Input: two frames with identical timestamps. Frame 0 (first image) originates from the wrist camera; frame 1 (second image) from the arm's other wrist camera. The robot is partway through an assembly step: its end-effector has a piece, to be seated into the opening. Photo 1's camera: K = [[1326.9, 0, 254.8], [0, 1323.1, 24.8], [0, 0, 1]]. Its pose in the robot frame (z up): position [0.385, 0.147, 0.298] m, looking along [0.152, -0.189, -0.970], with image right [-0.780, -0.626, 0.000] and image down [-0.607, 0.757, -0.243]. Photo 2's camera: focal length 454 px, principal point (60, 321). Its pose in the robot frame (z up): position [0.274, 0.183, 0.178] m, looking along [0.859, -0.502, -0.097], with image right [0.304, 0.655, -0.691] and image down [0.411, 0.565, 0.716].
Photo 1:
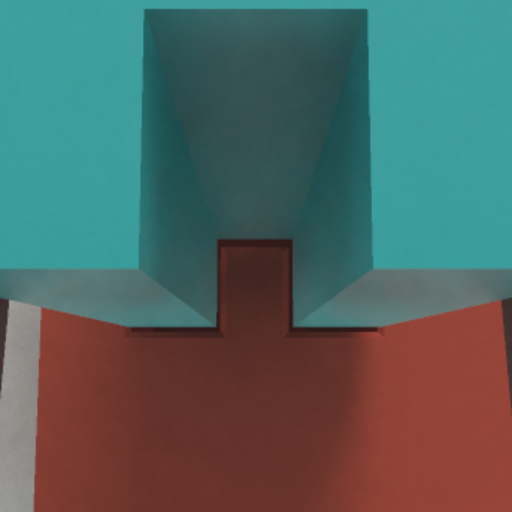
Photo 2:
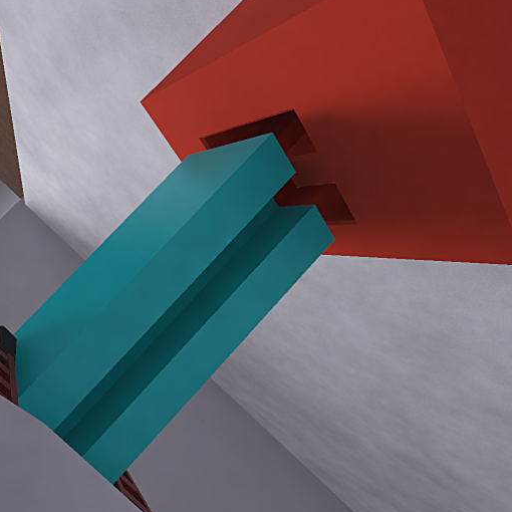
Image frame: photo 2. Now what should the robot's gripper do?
It's lined up and straight, so guide it straight in.
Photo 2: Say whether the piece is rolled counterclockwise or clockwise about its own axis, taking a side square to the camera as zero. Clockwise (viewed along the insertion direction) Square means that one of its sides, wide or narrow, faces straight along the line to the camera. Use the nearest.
Clockwise
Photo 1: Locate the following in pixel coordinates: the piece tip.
(254, 201)
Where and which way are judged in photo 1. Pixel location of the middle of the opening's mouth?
(254, 207)
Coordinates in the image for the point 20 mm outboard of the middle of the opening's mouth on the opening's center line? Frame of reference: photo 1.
(254, 192)
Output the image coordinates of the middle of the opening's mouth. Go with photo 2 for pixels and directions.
(271, 177)
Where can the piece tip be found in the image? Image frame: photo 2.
(255, 194)
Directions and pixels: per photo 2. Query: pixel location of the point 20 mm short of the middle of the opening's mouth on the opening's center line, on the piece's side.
(230, 221)
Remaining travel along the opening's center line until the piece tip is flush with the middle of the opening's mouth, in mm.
7.5 mm
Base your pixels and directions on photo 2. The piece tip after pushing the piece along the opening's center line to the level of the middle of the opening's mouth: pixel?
(271, 177)
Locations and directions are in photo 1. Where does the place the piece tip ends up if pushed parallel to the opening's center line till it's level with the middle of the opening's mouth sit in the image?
(254, 206)
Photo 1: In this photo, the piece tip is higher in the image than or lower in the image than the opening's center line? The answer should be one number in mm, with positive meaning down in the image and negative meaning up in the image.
-0.2
